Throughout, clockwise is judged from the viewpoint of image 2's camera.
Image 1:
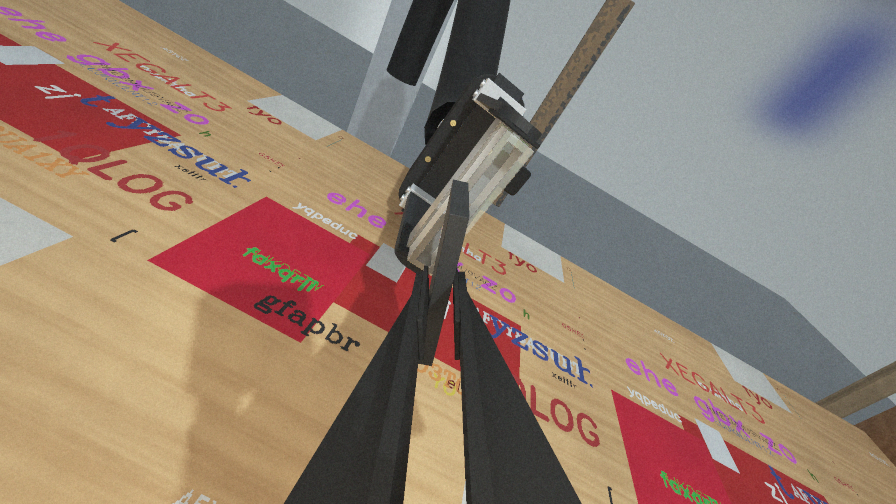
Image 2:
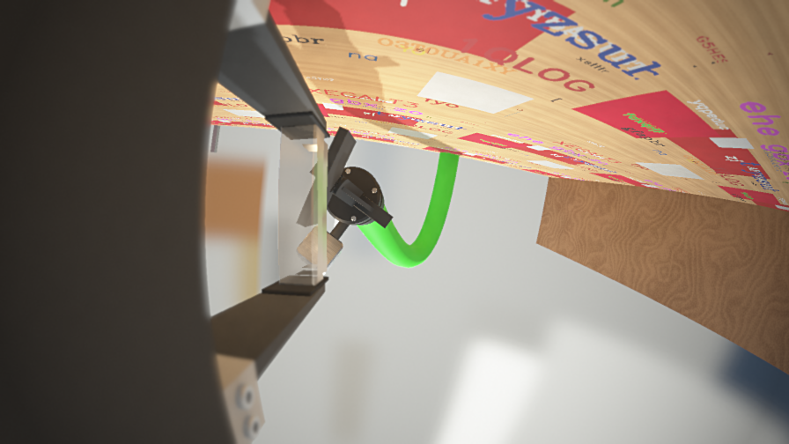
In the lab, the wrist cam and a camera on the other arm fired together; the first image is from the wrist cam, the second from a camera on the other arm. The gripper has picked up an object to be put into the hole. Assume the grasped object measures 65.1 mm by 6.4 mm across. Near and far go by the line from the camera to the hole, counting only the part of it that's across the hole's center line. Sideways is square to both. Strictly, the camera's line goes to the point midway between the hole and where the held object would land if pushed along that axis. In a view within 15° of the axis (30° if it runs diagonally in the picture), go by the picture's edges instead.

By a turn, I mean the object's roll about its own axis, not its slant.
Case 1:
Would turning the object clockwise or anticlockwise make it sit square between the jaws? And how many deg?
11.7° clockwise

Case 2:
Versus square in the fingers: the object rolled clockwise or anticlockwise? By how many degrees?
11.7° anticlockwise
